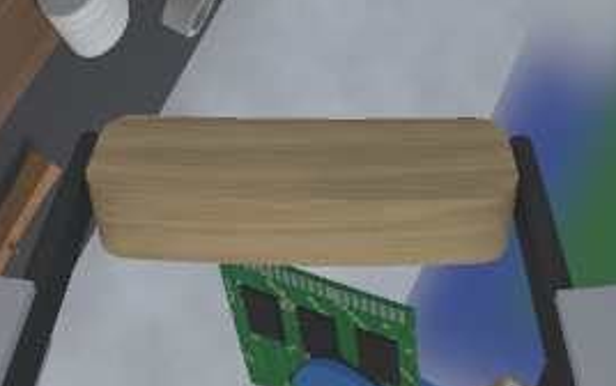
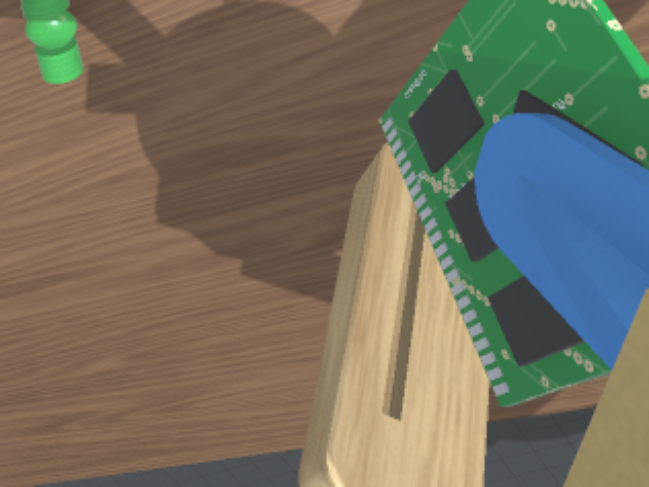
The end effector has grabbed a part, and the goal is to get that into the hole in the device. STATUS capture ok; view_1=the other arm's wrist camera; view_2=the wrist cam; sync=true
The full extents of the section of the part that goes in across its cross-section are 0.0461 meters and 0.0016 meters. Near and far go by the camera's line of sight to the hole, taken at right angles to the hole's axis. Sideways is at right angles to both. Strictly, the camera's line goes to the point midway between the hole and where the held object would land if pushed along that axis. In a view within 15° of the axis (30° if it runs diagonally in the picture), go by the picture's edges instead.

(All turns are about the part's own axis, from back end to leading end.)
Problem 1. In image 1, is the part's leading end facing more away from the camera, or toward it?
toward

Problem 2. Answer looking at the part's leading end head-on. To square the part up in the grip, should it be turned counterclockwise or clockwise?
counterclockwise

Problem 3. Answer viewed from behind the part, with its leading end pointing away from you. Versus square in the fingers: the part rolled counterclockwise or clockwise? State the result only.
counterclockwise
